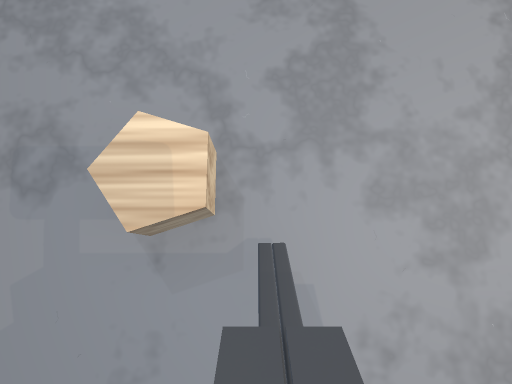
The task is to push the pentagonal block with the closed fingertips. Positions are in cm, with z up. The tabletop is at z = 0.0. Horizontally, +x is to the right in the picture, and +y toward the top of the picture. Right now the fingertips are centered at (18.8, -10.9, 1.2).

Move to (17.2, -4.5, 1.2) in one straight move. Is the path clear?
Yes.

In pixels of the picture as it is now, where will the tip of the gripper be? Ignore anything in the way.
(243, 139)

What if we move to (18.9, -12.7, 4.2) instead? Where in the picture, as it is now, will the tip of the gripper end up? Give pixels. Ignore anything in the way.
(277, 297)

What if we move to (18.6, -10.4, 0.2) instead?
(267, 243)

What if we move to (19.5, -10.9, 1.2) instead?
(285, 252)
